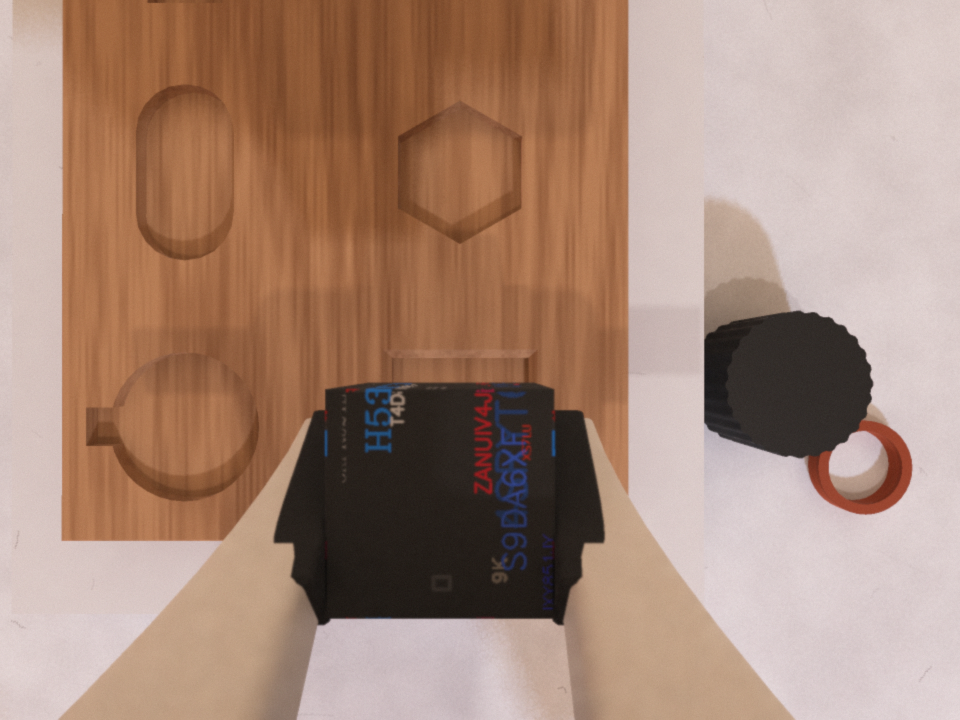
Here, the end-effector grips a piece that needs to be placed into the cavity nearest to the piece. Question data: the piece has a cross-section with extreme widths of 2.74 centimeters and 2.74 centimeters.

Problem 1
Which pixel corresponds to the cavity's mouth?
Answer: (459, 426)
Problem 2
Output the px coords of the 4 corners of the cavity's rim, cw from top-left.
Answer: (390, 357), (529, 357), (529, 496), (390, 496)
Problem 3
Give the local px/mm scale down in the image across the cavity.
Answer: 4.0
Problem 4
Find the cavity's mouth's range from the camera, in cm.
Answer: 13.1 cm
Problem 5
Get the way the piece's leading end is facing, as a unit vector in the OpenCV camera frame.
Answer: [0.00, 0.00, 1.00]
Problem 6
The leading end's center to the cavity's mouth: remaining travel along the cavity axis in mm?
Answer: Unclear from nearly end-on: about 40 to 54 mm. A look from the side would help.
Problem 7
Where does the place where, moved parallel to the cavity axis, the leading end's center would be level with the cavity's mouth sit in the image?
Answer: (461, 432)
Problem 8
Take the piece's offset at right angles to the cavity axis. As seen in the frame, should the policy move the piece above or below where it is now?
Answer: Above
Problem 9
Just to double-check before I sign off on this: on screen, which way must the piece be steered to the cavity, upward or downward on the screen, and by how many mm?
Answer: Upward, 1.3 mm
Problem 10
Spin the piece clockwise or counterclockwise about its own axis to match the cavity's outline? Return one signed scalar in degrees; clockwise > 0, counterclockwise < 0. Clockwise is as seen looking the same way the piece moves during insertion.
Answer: 0
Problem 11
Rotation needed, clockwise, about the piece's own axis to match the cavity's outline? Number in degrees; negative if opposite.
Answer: 0
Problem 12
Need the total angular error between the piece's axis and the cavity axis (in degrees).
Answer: 0°
